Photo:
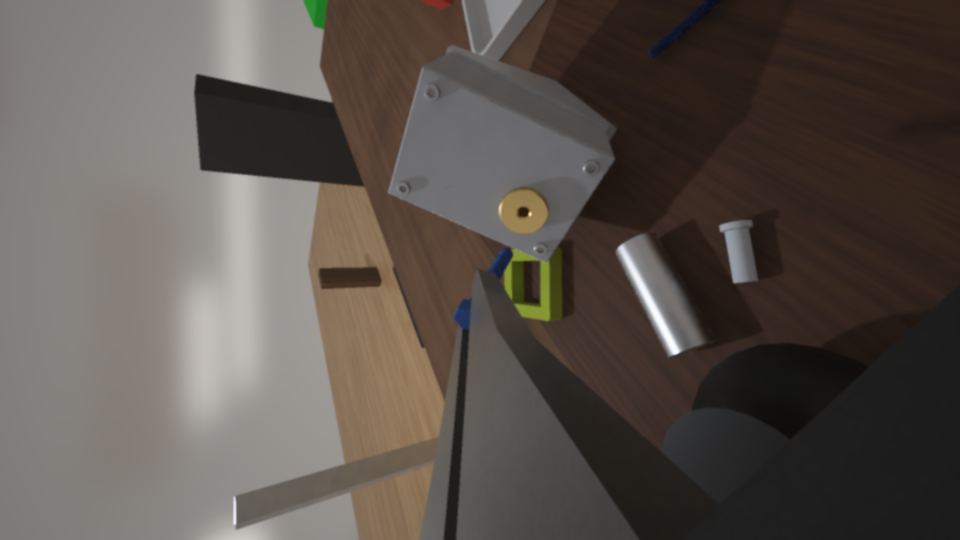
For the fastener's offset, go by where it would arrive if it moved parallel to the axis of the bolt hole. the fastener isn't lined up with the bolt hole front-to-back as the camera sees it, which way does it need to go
back, away from the camera
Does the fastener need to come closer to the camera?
No.
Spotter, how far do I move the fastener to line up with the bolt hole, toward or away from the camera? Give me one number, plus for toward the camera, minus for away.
-4.1 mm
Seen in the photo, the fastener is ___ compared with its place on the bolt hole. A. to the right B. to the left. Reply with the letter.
B
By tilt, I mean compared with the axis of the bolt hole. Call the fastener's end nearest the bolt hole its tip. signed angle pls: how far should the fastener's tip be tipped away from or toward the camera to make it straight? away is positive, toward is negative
-3.5°
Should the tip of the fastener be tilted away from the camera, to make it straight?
No
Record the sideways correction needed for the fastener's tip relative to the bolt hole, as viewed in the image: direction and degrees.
Left, 10.2°
